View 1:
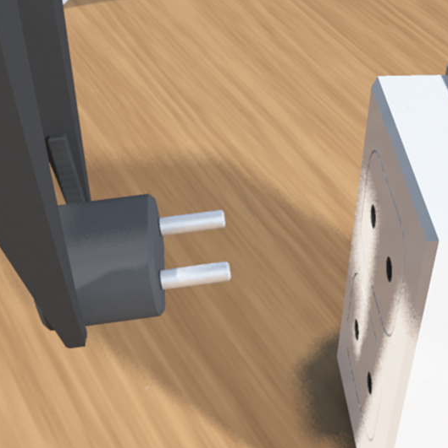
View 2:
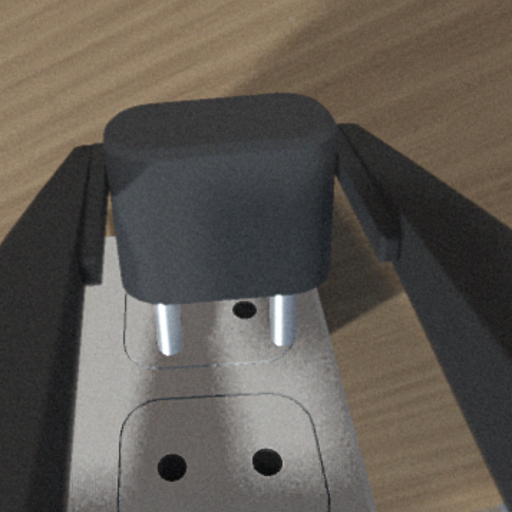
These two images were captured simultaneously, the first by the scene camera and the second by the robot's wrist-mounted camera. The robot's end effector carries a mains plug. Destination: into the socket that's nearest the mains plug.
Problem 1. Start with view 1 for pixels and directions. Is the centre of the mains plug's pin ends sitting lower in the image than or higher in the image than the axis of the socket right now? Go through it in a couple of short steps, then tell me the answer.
Tip at (227, 243), socket at (380, 242)
Gap along the axis ≈ 35.9 mm
Pushed straight in, it lands at (378, 237)
Its miss has a component of 4.8 px up in the image
Scale that way ≈ 4.22 px/mm
Offset = 4.8 / 4.22 = 1.1 mm
So: higher
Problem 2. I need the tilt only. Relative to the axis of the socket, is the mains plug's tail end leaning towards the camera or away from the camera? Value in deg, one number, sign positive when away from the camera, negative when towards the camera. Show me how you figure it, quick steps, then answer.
If it were straight, the mains plug would be seen about 87° from end-on
It's seen about 92° from end-on
Its tail end leans 92 - 87 = 5° away from the camera, so its tip points towards the camera
So: +5
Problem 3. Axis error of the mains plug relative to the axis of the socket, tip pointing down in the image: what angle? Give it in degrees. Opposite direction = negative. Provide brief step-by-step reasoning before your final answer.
Tip at (227, 243)
30 mm back along its center line: (97, 260)
If it were straight, that would be at (94, 249)
The difference has a component of 11.6 px down in the image
At about 4.37 px/mm, that's 11.6 / 4.37 = 2.7 mm
Its tail end leans asin(2.7 / 30) = 5° that way, so its tip points up in the image
So: -5
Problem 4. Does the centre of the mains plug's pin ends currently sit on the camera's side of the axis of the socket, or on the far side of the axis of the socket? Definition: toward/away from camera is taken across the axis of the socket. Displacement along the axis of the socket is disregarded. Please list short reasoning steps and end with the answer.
View 1: tip at (227, 243), socket at (380, 242)
View 2: tip at (227, 343), socket at (219, 464)
Let g be the gap along the axis, d the offset away from view 1's camera, and s the offset downward in view 1
s ≈ -1.1 mm
In view 1 it looks 35.5 mm out along the axis: 0.97 g + 0.22 d = 35.5
In view 2 it looks 2.4 mm across the axis (right is positive): 0.73 d - 0.68 s = 2.4
Solving: g = 36.1 mm, d = 2.3 mm
So: far side
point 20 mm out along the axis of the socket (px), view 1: (296, 245)
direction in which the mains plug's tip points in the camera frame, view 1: [0.99, -0.13, 0.06]
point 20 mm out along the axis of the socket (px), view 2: (216, 404)
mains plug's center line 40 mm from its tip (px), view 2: (217, 132)
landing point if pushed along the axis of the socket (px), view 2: (231, 461)
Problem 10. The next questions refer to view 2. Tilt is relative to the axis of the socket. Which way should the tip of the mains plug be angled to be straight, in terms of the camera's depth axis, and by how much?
Away from the camera, 7°
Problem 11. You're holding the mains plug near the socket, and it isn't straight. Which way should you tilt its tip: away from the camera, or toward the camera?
away
